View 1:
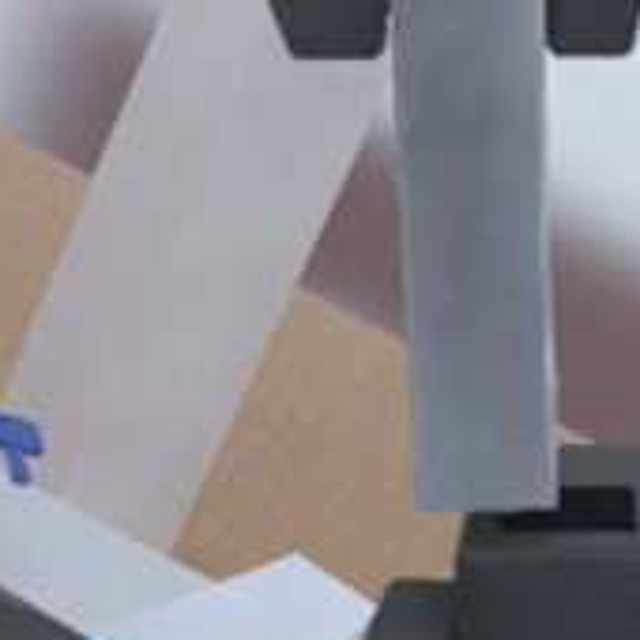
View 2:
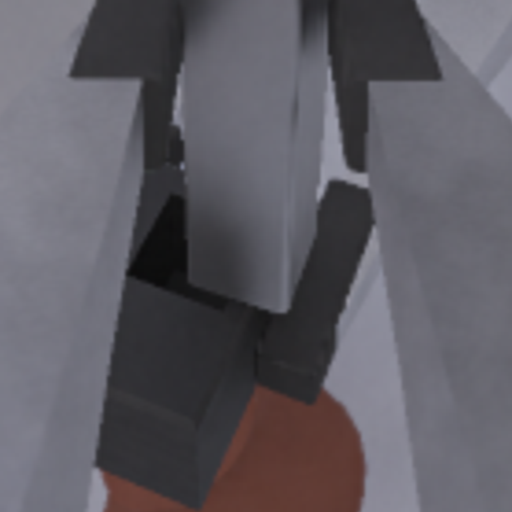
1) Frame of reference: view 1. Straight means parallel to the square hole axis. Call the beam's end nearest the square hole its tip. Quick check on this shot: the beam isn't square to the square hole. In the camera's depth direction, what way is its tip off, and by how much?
Toward the camera, 2°

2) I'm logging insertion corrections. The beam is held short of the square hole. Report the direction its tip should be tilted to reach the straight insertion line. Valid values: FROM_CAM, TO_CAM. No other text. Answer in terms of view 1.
FROM_CAM

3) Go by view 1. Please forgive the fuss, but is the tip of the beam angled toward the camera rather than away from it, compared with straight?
Yes

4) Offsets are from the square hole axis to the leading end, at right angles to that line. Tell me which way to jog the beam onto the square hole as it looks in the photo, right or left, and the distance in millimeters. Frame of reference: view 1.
Right, 9 millimeters

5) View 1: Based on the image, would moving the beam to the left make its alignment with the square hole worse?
Yes

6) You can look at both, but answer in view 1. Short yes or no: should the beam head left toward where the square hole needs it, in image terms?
No
